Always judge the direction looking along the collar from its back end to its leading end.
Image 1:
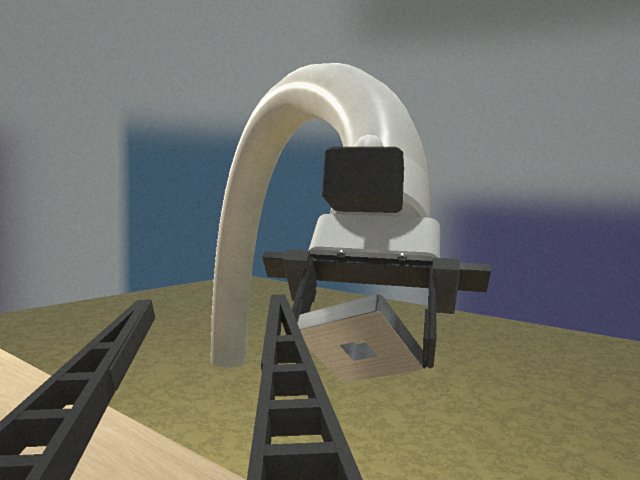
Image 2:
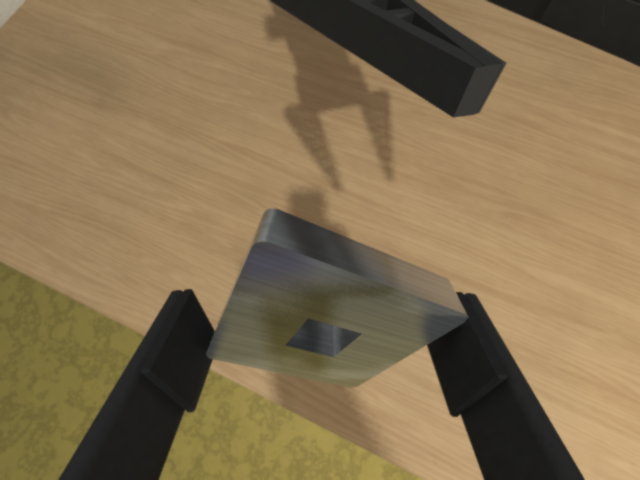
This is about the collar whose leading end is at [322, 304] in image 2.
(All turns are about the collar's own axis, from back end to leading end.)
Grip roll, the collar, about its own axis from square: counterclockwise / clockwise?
clockwise
